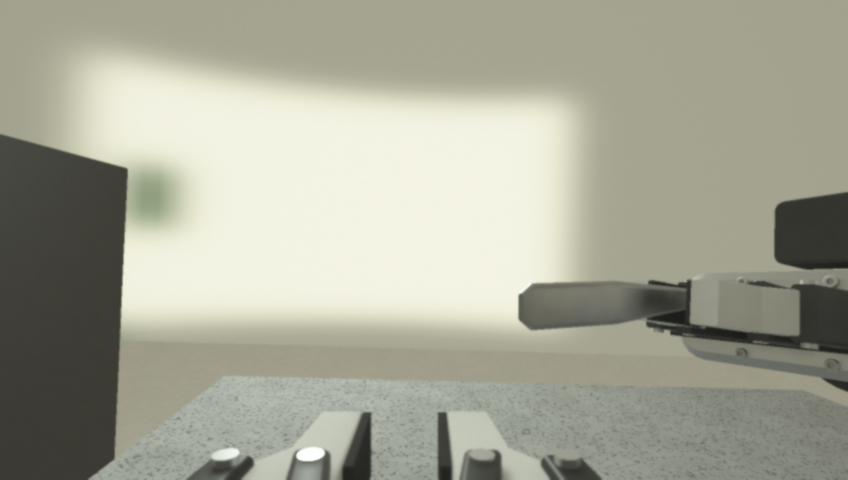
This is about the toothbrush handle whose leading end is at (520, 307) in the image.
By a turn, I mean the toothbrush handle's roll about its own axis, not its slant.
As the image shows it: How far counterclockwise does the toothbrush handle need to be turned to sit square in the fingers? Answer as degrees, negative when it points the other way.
5
